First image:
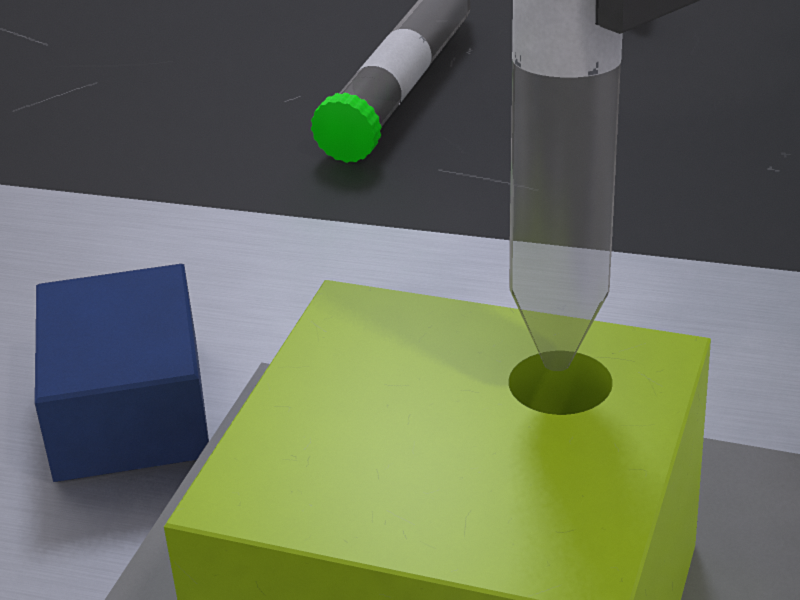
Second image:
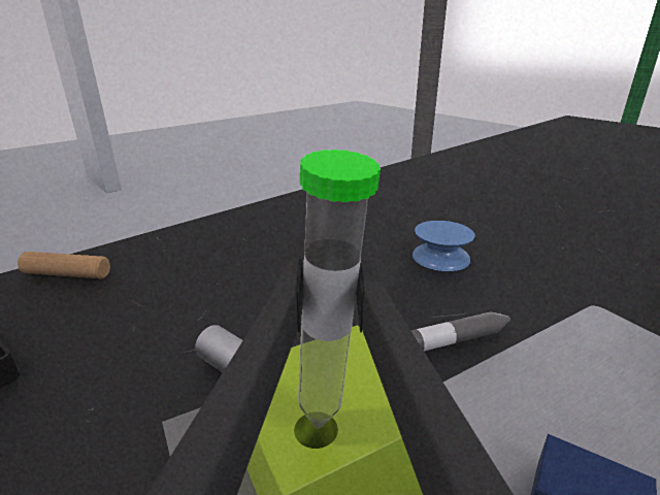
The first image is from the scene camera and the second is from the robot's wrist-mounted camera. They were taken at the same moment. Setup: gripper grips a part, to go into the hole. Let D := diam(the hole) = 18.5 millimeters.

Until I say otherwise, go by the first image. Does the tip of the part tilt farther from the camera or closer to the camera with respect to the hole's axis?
Closer
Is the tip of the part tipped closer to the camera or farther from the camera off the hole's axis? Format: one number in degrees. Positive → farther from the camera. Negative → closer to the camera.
-7
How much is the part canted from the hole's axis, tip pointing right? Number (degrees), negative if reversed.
-1
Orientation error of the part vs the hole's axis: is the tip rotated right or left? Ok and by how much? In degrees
Left, 1°
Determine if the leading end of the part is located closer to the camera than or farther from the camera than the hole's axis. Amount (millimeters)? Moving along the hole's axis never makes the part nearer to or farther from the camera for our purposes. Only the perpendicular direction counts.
Farther, 0.6 mm
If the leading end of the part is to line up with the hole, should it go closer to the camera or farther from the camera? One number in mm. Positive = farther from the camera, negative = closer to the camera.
-0.6
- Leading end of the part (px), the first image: (556, 364)
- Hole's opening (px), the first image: (560, 381)
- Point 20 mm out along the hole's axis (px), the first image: (561, 289)
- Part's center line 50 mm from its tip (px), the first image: (565, 99)
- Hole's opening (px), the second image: (316, 429)
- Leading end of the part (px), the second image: (318, 423)
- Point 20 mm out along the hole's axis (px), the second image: (315, 394)
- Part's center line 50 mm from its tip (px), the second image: (325, 337)
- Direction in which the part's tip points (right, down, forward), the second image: [-0.07, 0.83, 0.55]
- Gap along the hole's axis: 3.4 mm
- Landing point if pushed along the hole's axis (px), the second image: (318, 429)
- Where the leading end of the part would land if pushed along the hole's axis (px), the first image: (556, 379)
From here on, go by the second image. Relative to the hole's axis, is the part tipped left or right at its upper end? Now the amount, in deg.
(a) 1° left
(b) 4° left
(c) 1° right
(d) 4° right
d
